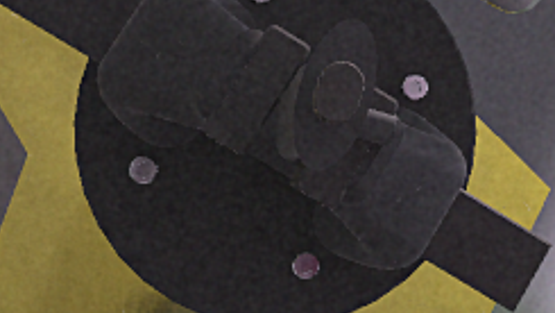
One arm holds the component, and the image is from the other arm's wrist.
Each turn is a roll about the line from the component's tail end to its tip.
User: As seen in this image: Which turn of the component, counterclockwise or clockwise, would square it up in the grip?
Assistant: Clockwise
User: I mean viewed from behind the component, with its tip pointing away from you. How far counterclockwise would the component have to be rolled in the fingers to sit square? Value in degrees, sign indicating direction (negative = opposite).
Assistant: +15
